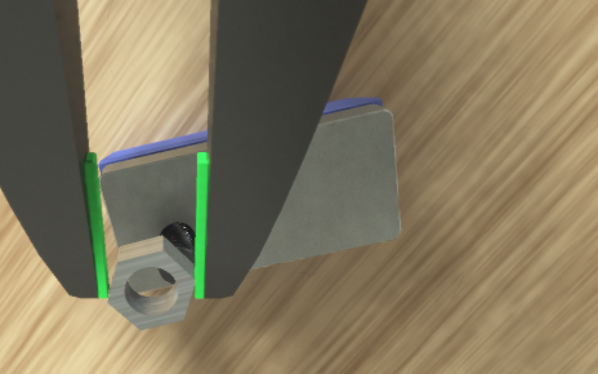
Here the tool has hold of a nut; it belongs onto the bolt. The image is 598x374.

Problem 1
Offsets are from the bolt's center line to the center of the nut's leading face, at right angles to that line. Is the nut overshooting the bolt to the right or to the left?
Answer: left

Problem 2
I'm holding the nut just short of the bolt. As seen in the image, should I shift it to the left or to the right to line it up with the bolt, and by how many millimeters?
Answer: To the right, 7.0 mm

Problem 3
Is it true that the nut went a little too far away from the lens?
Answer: No

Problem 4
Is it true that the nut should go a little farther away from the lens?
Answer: Yes
